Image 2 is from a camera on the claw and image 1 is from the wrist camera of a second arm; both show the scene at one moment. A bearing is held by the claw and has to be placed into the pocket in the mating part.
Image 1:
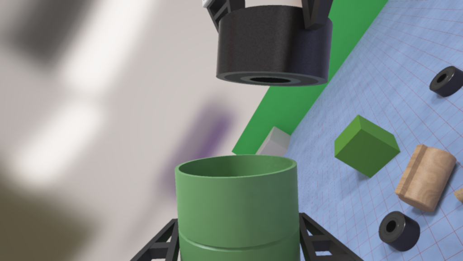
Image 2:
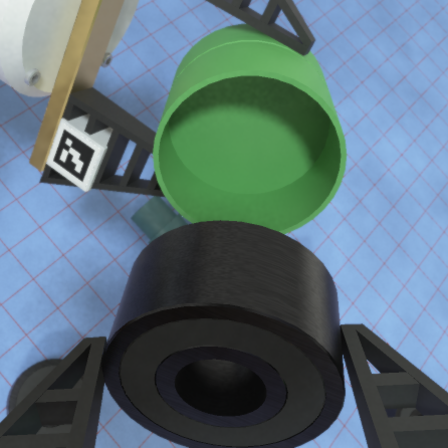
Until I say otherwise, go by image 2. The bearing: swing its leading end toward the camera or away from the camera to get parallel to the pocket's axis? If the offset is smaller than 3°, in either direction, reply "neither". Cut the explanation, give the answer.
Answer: away
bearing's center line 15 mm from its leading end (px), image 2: [222, 368]
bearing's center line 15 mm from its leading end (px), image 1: [273, 38]
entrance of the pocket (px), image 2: [248, 161]
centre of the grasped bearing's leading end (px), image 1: [270, 80]
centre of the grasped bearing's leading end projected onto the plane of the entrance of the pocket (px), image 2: [234, 214]
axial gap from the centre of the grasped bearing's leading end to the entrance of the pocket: 29.8 mm
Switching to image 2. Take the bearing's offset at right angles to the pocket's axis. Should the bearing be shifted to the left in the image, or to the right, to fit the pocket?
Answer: It should be shifted to the right.
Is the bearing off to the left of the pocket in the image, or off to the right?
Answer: It's off to the left.
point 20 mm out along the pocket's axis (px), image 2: [248, 211]
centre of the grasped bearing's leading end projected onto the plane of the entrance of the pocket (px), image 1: [273, 160]
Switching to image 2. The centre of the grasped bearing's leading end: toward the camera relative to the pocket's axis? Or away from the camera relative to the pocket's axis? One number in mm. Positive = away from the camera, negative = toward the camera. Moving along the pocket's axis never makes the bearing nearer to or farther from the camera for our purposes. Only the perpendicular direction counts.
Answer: 14.3
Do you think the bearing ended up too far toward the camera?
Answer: No
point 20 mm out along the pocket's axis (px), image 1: [232, 108]
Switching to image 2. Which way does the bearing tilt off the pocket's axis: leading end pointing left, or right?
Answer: right
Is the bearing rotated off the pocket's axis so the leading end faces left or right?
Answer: right
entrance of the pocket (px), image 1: [235, 163]
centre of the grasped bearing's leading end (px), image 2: [231, 301]
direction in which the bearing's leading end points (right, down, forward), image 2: [0.13, -0.55, 0.82]
